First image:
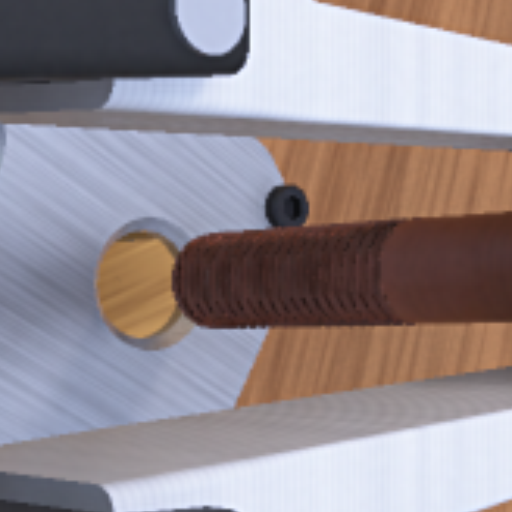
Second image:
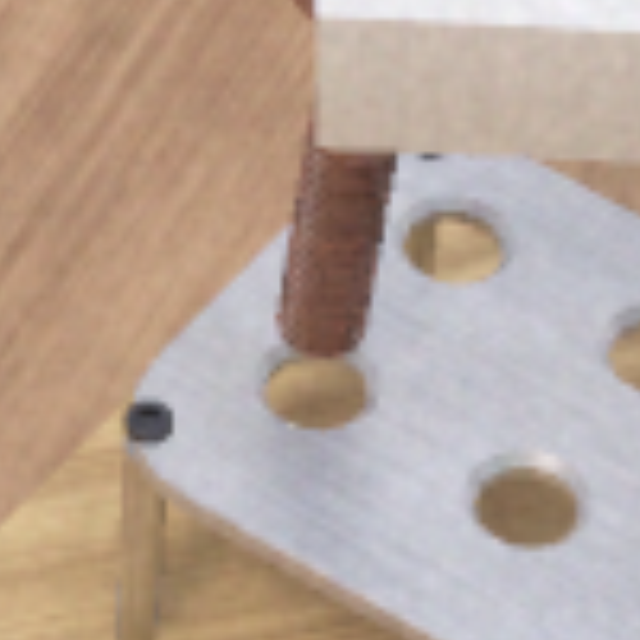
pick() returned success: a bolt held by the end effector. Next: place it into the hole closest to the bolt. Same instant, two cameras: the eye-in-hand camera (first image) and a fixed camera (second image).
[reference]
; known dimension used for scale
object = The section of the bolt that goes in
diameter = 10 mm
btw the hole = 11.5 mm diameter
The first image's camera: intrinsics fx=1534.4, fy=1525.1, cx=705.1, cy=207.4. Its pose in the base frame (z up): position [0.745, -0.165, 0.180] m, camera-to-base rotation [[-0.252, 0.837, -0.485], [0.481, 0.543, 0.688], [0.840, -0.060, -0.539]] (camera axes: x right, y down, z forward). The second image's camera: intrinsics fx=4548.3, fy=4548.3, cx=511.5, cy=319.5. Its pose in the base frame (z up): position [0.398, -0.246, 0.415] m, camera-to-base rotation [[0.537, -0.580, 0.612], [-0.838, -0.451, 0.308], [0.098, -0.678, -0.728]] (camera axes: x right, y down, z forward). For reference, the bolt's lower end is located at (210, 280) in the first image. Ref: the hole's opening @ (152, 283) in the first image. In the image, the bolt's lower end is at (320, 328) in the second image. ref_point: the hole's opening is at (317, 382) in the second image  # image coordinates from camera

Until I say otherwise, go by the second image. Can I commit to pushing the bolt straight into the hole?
No. Tilt the bolt's rear end 3 degrees left, pivoting on its leading end. Then guide it straight in.
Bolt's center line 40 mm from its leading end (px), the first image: (496, 267)
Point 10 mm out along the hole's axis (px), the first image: (216, 280)
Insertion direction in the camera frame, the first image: [-0.84, 0.06, 0.54]
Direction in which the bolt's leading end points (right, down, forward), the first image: [-0.81, 0.06, 0.58]
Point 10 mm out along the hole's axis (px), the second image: (323, 320)
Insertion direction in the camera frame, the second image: [-0.10, 0.68, 0.73]
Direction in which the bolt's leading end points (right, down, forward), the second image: [-0.15, 0.68, 0.72]
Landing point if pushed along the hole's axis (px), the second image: (315, 382)
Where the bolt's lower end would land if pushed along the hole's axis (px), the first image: (155, 283)
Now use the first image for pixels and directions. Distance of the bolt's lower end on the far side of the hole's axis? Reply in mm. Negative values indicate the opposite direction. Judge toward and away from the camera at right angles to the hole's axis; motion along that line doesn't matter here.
0.3
